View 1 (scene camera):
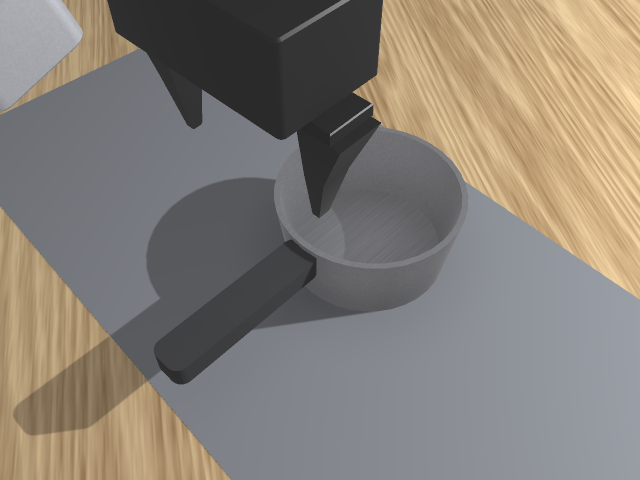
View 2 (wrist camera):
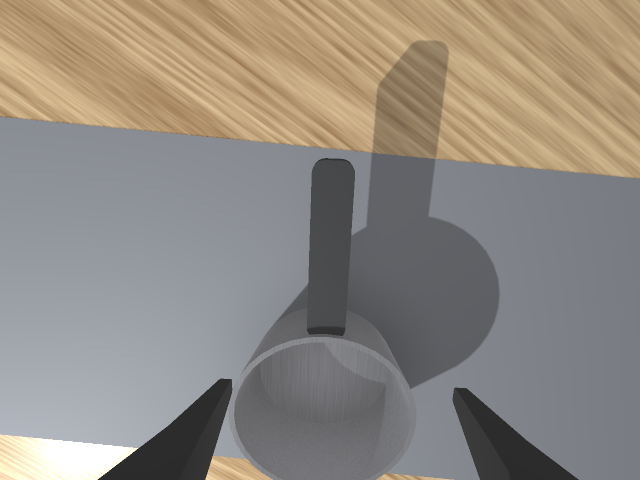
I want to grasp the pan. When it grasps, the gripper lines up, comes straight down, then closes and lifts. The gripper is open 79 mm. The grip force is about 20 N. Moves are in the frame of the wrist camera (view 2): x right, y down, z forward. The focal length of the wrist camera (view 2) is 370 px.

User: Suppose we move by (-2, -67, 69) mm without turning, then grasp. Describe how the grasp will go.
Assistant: It swings in the fingers, since they grip too far from its center of mass.

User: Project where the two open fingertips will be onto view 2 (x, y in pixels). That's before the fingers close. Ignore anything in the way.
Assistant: (258, 213) and (404, 217)

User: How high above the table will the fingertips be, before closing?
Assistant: 40 mm

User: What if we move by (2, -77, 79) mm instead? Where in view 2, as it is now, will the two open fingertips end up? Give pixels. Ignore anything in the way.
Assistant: (268, 196) and (406, 200)

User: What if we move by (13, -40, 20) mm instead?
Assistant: (276, 269) and (468, 275)

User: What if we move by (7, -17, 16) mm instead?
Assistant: (259, 327) and (457, 334)

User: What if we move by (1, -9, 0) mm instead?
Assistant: (235, 360) and (456, 369)

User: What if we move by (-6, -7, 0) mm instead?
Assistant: (215, 366) and (436, 374)

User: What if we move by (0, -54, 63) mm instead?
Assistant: (260, 237) and (409, 241)

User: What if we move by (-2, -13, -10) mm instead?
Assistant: (218, 358) and (457, 367)

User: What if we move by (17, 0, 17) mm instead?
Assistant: (284, 368) and (481, 376)
